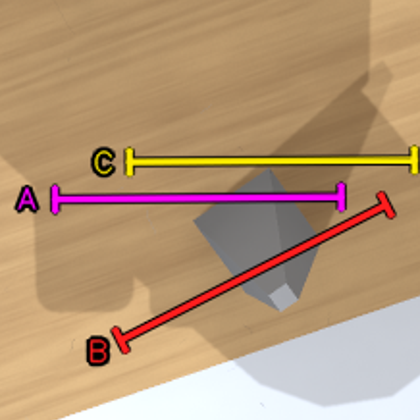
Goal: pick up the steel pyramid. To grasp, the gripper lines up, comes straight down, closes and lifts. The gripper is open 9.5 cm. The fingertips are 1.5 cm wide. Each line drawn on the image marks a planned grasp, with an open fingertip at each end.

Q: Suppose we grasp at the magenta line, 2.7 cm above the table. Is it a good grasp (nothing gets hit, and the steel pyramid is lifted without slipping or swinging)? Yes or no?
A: No
